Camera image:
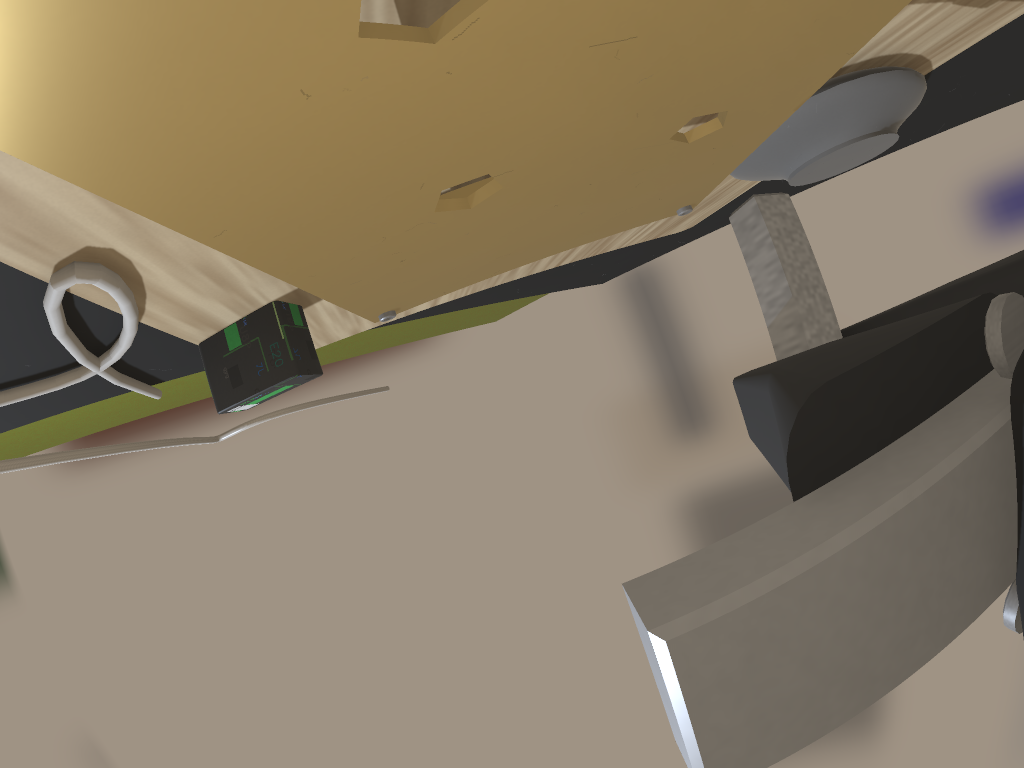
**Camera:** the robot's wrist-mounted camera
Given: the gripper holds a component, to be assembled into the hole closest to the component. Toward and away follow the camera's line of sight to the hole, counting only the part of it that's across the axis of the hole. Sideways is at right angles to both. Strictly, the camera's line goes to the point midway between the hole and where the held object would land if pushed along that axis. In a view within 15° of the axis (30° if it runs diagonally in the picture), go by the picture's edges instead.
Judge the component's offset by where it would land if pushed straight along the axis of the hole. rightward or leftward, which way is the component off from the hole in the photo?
rightward
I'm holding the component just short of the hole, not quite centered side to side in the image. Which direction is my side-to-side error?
Rightward.
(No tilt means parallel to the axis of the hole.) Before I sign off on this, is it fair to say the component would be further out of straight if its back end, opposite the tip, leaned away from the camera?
No
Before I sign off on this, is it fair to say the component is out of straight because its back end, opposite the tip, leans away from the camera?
No
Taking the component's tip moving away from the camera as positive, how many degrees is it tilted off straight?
15°
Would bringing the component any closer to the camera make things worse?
No
